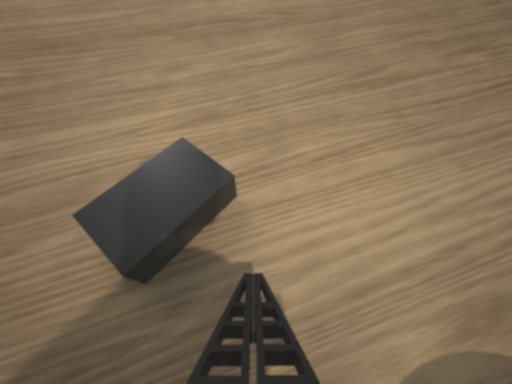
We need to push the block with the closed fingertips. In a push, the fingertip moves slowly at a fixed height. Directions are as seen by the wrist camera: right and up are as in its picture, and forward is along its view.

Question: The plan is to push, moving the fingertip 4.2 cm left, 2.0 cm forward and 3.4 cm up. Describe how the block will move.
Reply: It slides, and turns counterclockwise by about 5° (seen from above).
